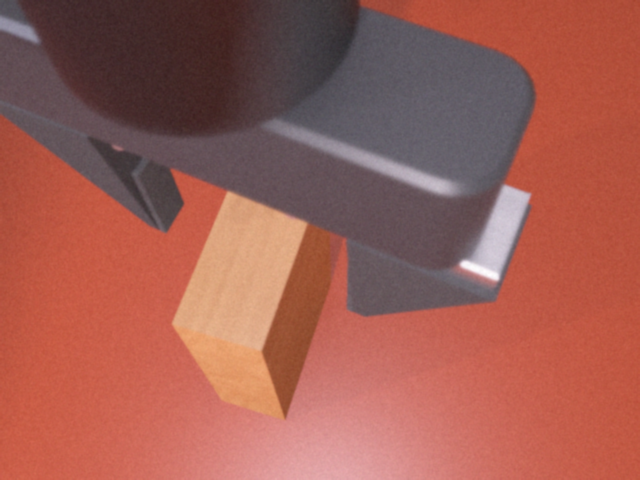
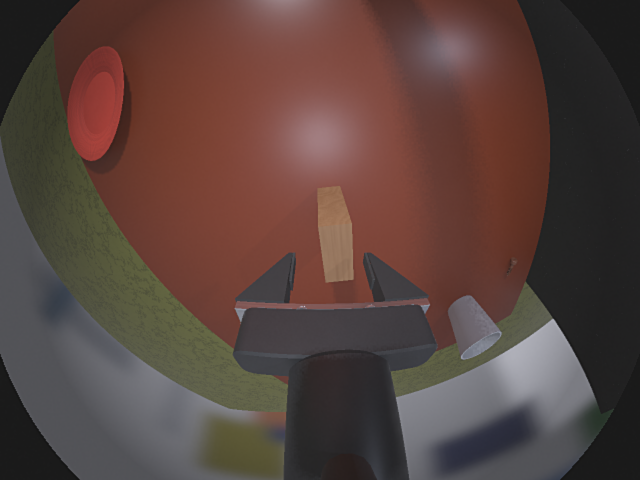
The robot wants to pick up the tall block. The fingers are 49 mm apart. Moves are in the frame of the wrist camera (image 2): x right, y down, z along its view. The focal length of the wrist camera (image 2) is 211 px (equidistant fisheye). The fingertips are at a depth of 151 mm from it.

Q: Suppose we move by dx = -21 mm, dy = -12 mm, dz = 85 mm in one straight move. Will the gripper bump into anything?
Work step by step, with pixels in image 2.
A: Path of the gripper's tip: (329, 257) to (307, 240)
Height above the table: 93 mm to 15 mm
After 24 mm, a finger hits the tall block at (352, 264).
Answer: Yes

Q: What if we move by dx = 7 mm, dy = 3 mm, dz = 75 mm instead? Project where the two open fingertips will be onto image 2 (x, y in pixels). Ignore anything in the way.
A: (310, 254) and (355, 254)

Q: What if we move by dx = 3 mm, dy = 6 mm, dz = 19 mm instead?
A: (301, 263) and (361, 262)
